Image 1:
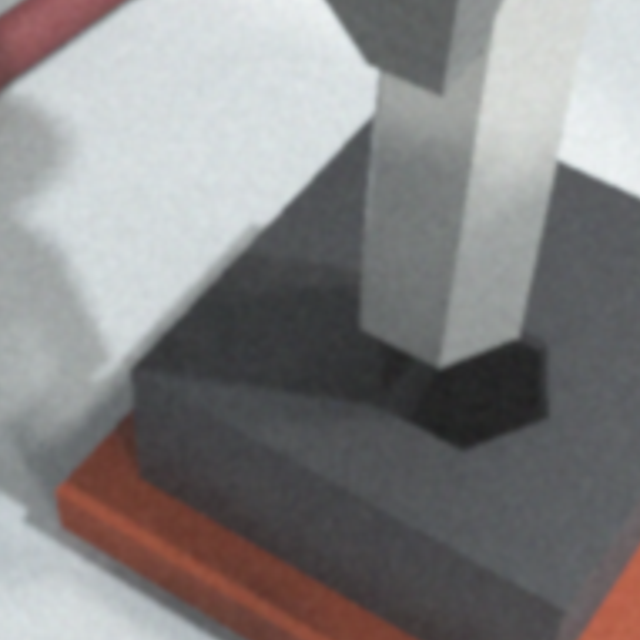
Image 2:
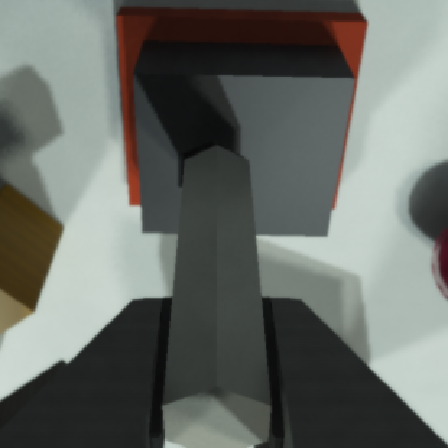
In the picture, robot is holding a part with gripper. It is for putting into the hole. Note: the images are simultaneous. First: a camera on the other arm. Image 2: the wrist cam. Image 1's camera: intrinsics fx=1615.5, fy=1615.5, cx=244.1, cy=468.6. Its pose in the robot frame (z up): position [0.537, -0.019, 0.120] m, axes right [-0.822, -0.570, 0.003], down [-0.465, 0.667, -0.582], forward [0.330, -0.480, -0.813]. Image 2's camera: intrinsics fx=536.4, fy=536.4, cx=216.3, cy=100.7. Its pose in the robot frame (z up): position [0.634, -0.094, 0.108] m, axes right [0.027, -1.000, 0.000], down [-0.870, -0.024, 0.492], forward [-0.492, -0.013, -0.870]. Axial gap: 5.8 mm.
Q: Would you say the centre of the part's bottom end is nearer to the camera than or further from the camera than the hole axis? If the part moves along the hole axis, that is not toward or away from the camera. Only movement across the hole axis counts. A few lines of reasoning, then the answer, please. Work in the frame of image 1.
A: Image 1: tip at (438, 297), hole at (462, 374)
Image 2: tip at (216, 175), hole at (210, 171)
Let g be the gap along the axis, d the offset away from image 1's camera, and s the offset to the right in image 1
s ≈ -2.8 mm
In image 1 it looks 5.5 mm out along the axis: 0.64 g + 0.77 d + 0.01 s = 5.5
In image 2 it looks 0.7 mm out along the axis: 0.6 g - 0.31 d + 0.74 s = 0.7
Solving: g = 5.8 mm, d = 2.3 mm
Answer: Further
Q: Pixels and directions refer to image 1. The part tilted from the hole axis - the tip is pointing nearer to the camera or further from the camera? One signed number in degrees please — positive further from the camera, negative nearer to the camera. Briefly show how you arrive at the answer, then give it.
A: If it were straight, the part would be seen about 42° from end-on
It's seen about 42° from end-on
Its rear end leans 42 - 42 = 0°
Answer: 0
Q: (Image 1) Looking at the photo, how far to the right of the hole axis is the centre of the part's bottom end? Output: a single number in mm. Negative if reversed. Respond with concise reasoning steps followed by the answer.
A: Tip at (438, 297), hole at (462, 374)
Gap along the axis ≈ 5.8 mm
Pushed straight in, it lands at (431, 346)
Its miss has a component of 35.6 px to the left
Scale that way ≈ 12.63 px/mm
Offset = 35.6 / 12.63 = 2.8 mm
Answer: -2.8
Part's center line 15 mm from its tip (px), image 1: (460, 154)
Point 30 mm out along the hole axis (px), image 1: (515, 79)
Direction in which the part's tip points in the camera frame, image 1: [0.00, 0.58, 0.81]
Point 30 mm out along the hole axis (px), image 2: (209, 290)
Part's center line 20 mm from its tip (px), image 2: (216, 253)
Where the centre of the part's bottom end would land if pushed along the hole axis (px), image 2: (216, 157)
